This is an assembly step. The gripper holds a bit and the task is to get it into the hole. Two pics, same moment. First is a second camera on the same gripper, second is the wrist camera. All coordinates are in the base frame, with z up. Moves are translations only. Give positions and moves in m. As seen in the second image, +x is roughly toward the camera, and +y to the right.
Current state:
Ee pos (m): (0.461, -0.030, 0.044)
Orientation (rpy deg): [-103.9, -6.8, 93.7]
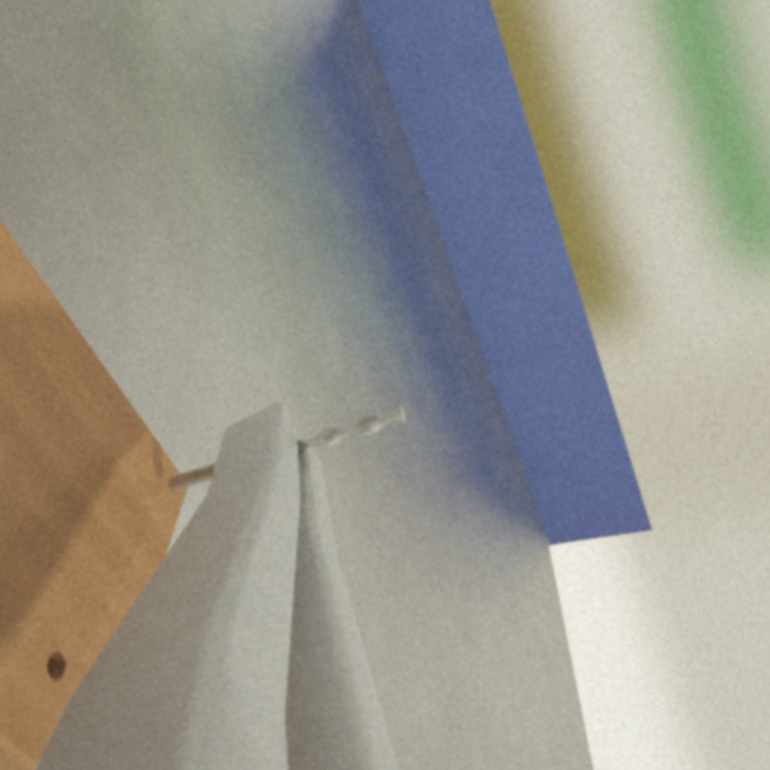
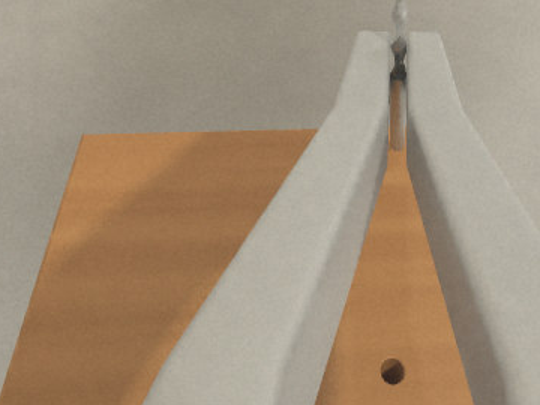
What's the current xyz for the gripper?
(0.461, -0.030, 0.044)
